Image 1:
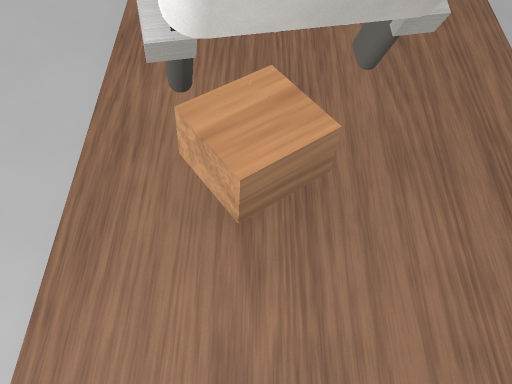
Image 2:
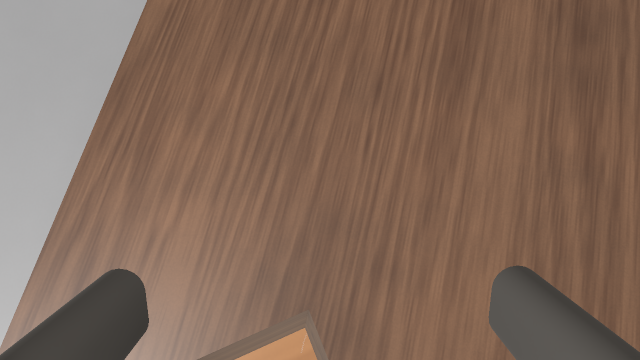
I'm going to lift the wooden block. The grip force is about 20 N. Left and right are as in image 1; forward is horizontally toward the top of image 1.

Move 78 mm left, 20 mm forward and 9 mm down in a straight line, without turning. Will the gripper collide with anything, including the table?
No
